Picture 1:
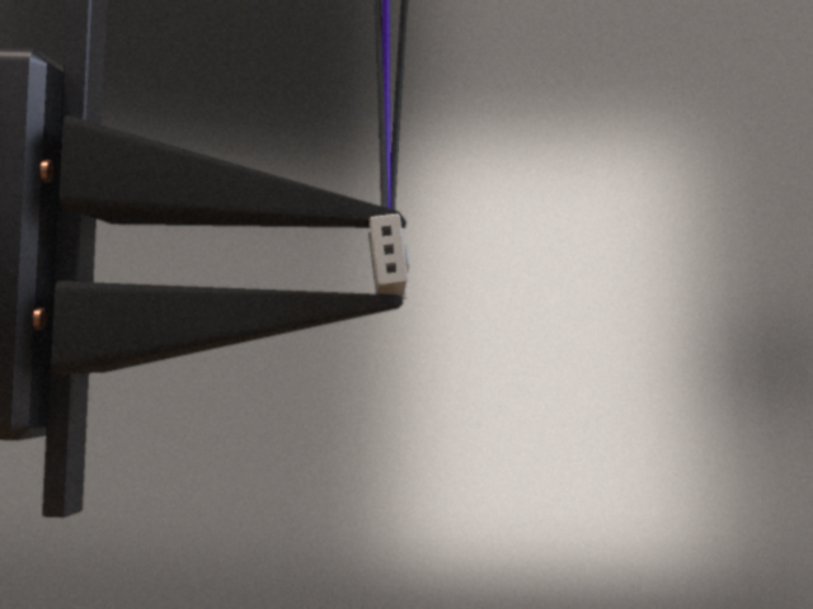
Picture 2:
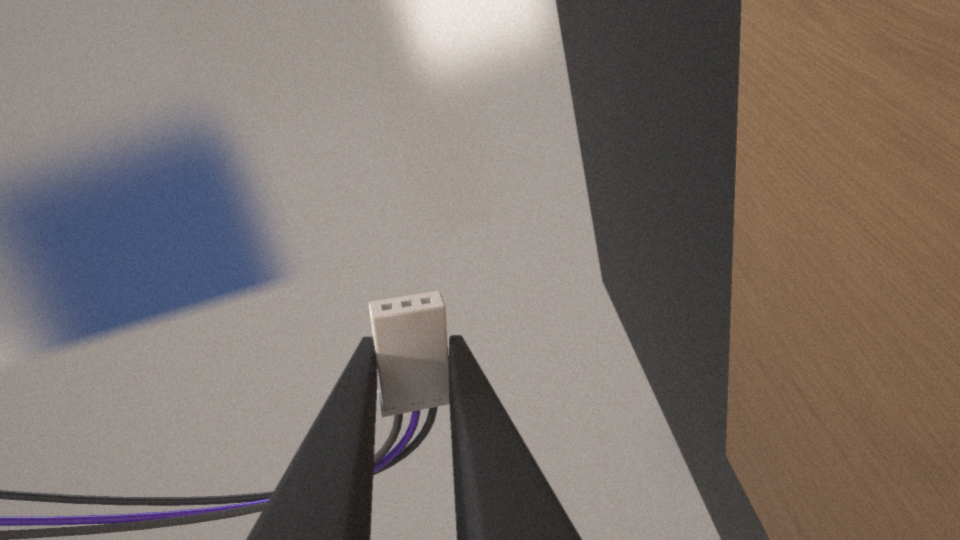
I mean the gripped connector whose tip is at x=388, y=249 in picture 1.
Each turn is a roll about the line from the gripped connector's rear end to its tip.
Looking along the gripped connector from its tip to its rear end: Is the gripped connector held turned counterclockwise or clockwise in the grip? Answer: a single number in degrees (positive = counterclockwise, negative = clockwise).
9.1
